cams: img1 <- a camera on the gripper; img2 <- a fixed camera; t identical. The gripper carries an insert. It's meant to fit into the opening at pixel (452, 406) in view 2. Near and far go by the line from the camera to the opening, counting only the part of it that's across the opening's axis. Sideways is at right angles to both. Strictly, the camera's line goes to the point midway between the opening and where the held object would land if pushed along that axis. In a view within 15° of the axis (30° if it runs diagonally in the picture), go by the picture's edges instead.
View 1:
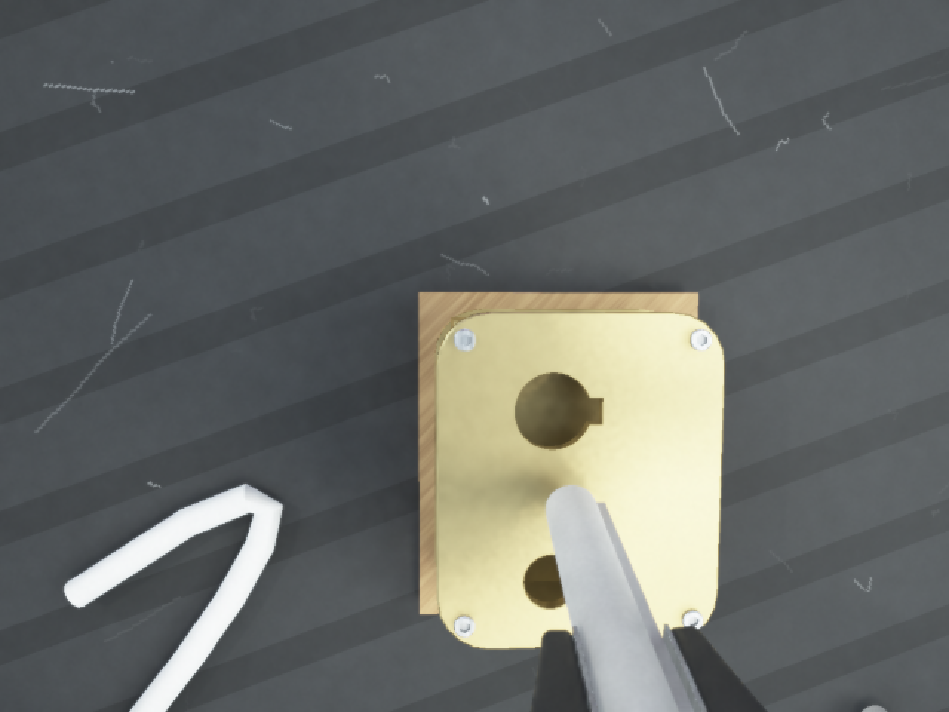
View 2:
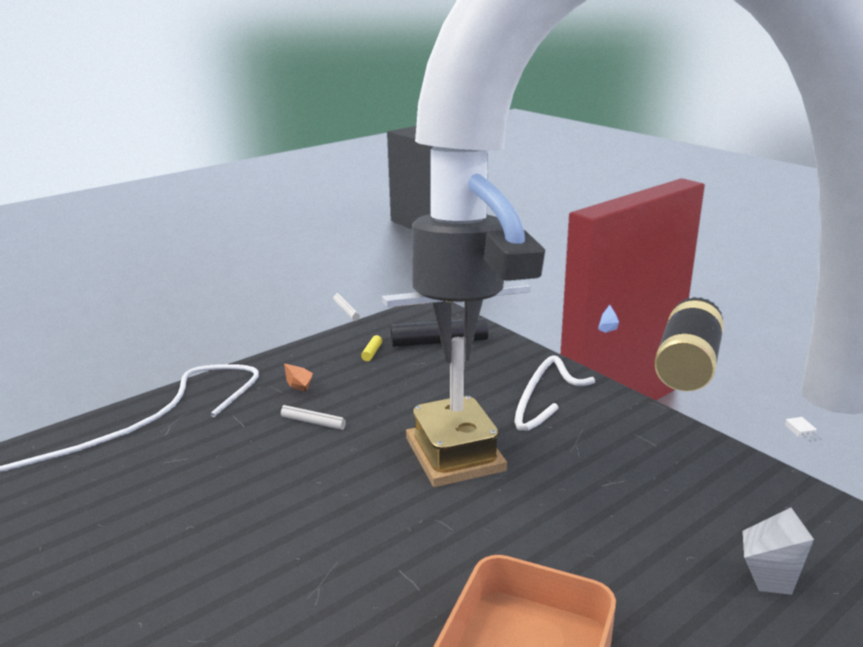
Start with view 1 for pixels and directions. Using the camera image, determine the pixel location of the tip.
(571, 509)
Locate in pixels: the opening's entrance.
(551, 582)
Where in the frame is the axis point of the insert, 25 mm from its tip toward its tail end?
(591, 575)
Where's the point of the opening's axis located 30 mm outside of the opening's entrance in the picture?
(582, 653)
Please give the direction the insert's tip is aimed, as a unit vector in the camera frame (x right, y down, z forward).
[0.00, -0.22, 0.98]
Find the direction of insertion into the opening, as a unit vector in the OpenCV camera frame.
[-0.07, -0.09, 0.99]
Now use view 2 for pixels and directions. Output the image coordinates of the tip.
(457, 409)
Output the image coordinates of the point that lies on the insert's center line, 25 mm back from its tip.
(457, 381)
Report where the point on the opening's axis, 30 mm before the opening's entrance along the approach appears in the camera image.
(452, 377)
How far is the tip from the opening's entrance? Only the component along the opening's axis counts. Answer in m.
0.0083 m
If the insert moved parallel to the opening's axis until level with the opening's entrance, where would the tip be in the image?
(457, 417)
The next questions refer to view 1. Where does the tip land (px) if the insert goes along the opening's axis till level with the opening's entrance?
(562, 497)
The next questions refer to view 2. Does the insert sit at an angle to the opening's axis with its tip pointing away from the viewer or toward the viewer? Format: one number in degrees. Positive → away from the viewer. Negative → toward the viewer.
-8.3
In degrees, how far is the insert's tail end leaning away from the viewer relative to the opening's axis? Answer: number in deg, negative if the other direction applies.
8.3
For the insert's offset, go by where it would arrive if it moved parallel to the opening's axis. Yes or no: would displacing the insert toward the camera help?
No
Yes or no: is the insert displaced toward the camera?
Yes
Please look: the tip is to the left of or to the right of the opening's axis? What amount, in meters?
Right, 0.0040 m
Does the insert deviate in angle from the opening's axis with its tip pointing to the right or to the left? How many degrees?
Left, 0.8°
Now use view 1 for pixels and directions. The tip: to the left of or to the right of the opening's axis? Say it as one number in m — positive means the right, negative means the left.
0.0101
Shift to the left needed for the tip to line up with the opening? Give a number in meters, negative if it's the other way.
0.0101
